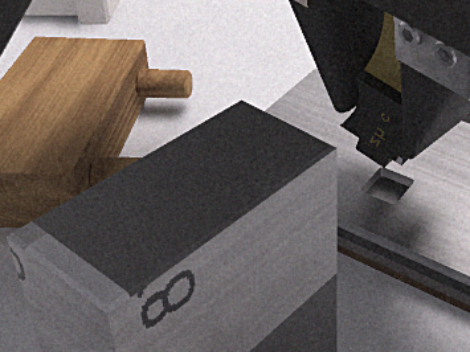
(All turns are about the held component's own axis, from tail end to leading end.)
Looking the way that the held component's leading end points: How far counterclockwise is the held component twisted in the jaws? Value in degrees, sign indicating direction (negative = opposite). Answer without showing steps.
+14
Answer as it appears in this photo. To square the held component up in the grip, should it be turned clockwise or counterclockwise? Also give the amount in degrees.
14 degrees clockwise
